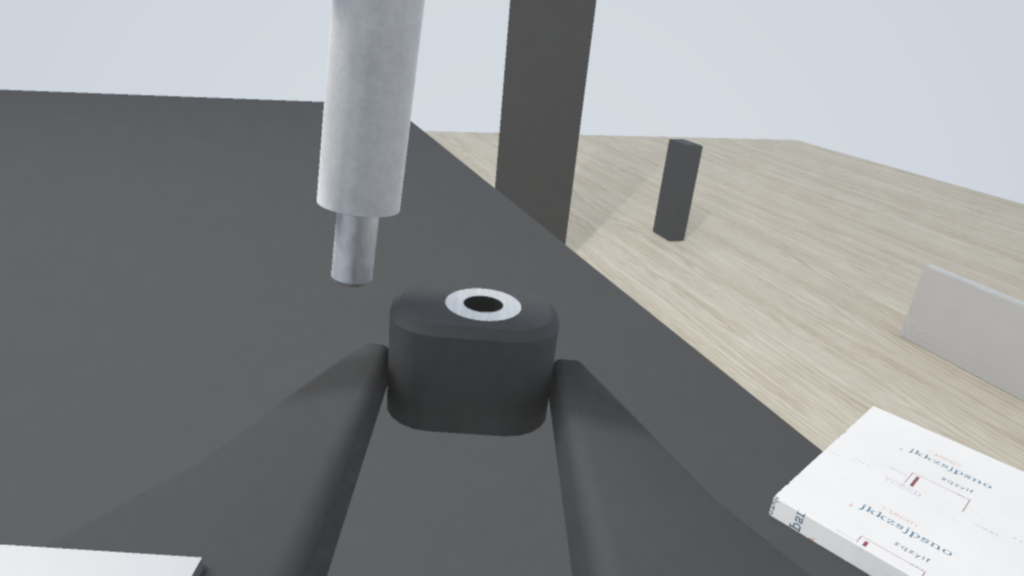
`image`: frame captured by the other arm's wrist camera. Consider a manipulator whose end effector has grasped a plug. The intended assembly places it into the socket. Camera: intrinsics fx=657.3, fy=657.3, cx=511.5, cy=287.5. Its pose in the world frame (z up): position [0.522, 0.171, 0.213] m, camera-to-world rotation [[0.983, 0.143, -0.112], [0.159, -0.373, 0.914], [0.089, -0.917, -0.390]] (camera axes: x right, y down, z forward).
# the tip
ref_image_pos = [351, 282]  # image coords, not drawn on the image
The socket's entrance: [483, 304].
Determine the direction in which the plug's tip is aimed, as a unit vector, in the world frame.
[-0.08, -0.06, -1.00]

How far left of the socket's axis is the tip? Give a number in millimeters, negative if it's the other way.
18.4

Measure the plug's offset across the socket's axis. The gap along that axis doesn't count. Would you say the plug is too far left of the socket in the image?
Yes

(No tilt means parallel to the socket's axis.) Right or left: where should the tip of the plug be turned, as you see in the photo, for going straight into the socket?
right

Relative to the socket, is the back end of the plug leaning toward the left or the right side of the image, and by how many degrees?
Toward the right side, 5 degrees

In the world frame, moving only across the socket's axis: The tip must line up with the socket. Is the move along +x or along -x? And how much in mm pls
18.1 mm +x

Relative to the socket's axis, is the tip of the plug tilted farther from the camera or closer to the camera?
Closer

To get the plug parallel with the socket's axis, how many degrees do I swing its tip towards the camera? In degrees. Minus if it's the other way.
-2

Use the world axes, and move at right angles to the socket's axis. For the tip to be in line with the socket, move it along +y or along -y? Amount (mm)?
3.6 mm +y

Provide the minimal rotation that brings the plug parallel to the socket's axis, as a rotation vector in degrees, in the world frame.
[3, -4, 0]

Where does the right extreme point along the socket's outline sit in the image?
[503, 305]

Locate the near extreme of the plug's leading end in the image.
[349, 287]

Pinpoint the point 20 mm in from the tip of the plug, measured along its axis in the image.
[365, 137]

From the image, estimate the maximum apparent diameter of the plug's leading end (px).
29

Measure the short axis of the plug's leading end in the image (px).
10

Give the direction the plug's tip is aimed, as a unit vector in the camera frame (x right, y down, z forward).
[-0.17, 0.92, 0.34]

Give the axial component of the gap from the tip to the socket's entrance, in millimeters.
1.8

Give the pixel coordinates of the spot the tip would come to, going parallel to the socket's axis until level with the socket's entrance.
[351, 293]

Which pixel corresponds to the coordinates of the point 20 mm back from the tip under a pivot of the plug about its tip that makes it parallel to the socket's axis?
[352, 136]

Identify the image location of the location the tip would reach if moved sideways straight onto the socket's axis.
[484, 292]
